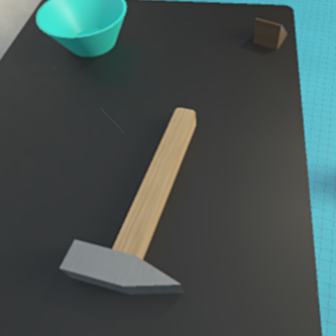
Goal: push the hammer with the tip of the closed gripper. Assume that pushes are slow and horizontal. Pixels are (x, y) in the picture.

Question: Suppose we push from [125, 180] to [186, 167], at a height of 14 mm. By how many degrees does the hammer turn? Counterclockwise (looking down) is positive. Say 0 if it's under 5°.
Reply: -21
